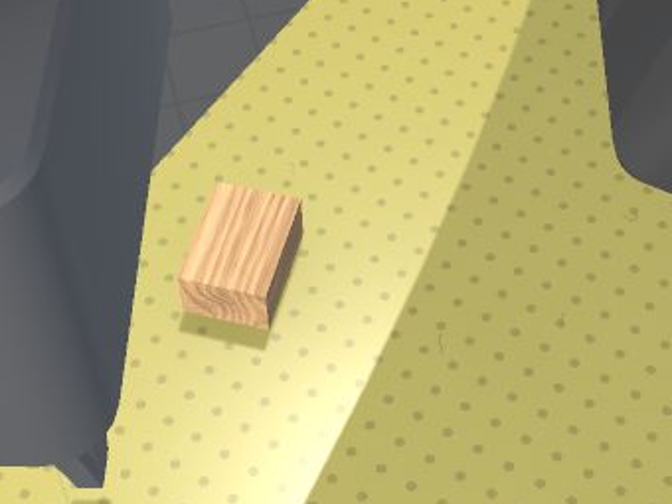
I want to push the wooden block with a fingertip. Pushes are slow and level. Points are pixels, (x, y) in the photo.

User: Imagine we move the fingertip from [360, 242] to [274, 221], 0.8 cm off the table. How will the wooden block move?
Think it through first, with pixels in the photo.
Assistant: In the photo, it goes mostly left.
The center of mass is at [242, 255].
The push's line passes above the center of mass.
Pushing left, above the center of mass, turns it counterclockwise.
Answer: It slides, and turns counterclockwise by about 20° (seen from above).
